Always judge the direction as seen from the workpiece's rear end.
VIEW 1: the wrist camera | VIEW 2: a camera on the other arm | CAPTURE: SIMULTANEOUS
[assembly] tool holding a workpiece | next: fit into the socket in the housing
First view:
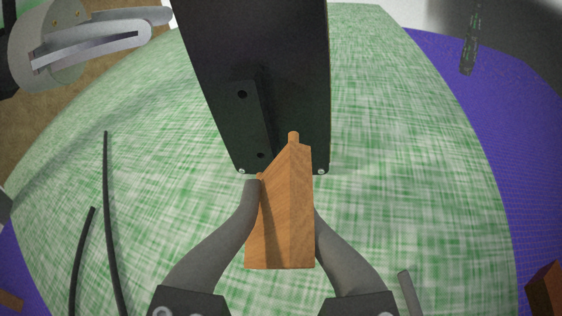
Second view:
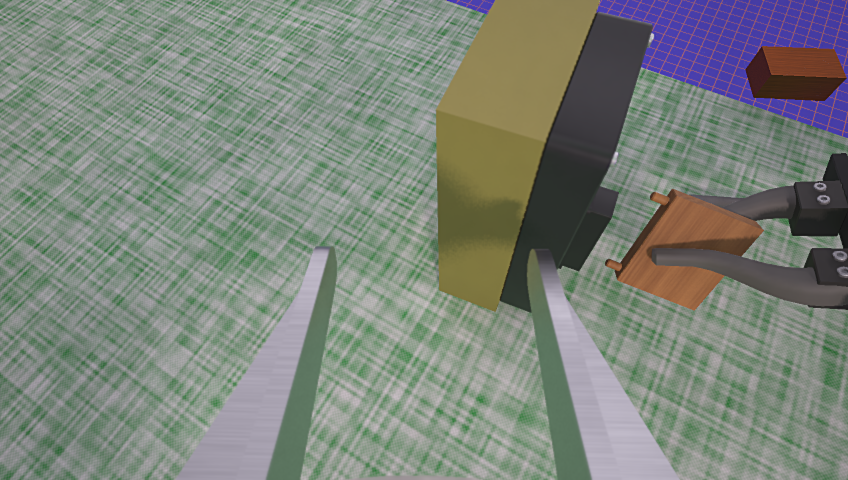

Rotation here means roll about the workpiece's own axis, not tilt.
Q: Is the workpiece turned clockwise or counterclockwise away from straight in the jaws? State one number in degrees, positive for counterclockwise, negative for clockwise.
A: -22
